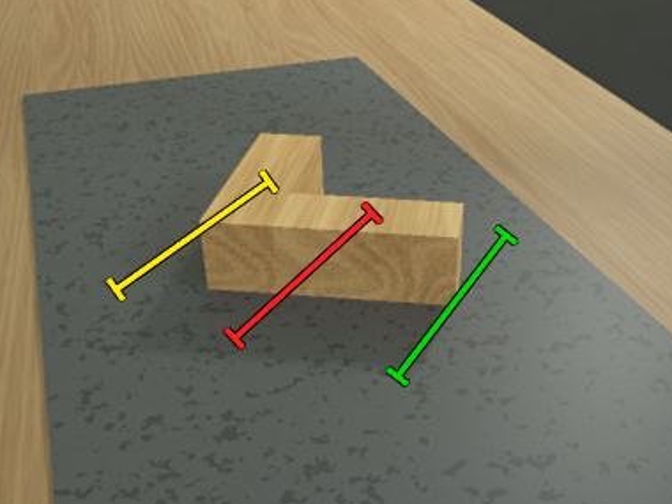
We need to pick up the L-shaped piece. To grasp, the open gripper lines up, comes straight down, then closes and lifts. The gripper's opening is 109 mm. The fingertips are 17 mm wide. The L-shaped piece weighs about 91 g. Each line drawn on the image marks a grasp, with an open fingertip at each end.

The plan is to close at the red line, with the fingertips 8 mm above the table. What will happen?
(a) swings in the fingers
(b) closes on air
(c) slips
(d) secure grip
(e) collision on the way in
d
